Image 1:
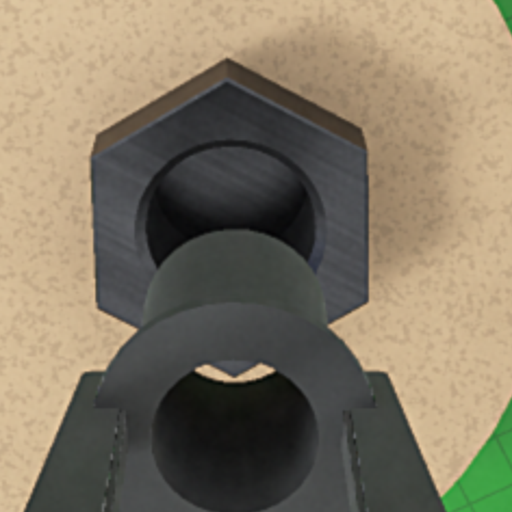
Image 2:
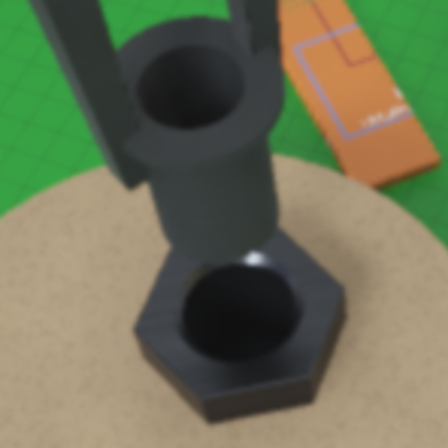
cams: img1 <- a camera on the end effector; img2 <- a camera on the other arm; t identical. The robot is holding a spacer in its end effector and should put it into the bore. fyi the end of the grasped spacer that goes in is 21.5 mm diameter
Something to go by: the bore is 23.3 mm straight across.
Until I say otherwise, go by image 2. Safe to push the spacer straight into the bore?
Yes. It's lined up and straight, so slide it straight in.
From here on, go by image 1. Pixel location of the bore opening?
[230, 231]
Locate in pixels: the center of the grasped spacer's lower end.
[234, 315]
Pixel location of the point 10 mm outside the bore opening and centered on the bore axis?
[230, 257]
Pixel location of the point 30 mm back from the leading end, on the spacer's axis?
[234, 429]
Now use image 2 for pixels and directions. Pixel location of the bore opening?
[238, 307]
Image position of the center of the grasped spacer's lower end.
[219, 213]
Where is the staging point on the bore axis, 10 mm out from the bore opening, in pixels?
[232, 279]
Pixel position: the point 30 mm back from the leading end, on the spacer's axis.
[193, 96]
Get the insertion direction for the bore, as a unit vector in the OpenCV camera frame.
[0.03, 0.41, 0.91]
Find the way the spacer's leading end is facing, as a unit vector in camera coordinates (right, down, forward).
[0.03, 0.41, 0.91]
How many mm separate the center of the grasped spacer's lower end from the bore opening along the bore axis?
30.0 mm
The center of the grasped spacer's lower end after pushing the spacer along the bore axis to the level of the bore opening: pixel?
[240, 305]
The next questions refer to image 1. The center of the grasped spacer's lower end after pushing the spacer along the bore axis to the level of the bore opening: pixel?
[234, 230]
